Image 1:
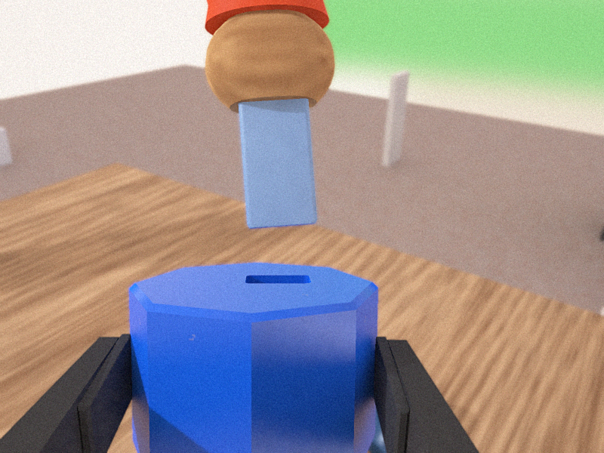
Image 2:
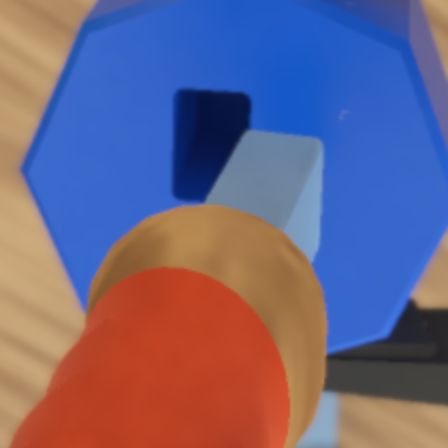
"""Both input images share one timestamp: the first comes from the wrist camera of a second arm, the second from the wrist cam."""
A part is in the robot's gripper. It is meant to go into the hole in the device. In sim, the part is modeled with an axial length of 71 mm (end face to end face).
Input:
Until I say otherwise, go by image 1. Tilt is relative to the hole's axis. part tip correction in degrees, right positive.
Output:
-4
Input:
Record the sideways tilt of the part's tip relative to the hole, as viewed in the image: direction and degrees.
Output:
Right, 4°
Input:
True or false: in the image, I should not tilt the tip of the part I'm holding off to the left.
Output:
False
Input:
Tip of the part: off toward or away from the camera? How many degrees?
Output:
Toward, 8°
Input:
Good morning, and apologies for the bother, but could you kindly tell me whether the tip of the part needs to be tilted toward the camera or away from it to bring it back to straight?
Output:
Away
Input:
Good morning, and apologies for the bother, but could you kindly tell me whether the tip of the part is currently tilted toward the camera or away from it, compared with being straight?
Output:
Toward
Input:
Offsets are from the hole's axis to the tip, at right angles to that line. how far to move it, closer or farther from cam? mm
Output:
farther, 8.3 mm
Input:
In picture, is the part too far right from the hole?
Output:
Yes
